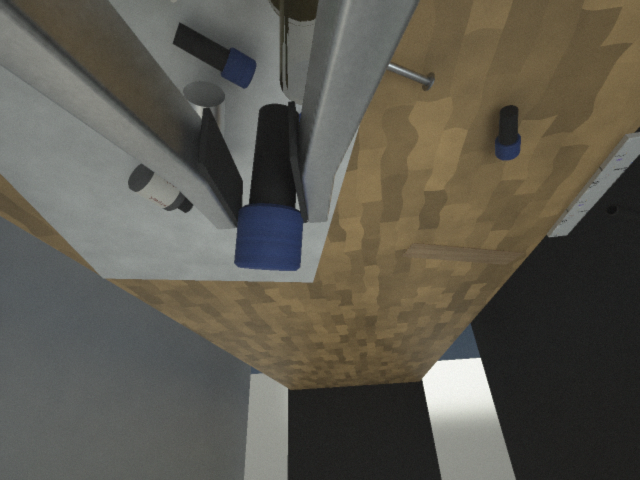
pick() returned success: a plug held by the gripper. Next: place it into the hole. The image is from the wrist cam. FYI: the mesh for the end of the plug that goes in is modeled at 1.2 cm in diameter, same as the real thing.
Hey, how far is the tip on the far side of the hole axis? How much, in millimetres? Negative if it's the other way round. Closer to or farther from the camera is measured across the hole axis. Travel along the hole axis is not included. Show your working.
Tip at x=279, y=114, hole at x=308, y=82
Gap along the axis ≈ 6.1 mm
Pushed straight in, it lands at x=279, y=99
Its miss has a component of 17.5 px away from the camera
Scale that way ≈ 3.16 px/mm
Offset = 17.5 / 3.16 = 5.5 mm
Answer: 5.5
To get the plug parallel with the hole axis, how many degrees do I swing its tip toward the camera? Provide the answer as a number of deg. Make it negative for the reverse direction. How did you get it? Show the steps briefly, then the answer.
If it were straight, the plug would be seen about 41° from end-on
It's seen about 62° from end-on
Its back end leans 62 - 41 = 21° away from the camera, so its tip points toward the camera
Answer: -21
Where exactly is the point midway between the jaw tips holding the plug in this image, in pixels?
x=272, y=201
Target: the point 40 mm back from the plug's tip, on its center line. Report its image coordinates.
x=268, y=260
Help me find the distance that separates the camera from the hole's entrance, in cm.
9.7 cm
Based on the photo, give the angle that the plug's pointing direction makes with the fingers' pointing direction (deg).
105°
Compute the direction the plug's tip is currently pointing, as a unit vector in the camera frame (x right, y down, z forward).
[0.06, -0.99, 0.14]
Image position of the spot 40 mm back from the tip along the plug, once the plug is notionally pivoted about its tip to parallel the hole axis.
x=279, y=245
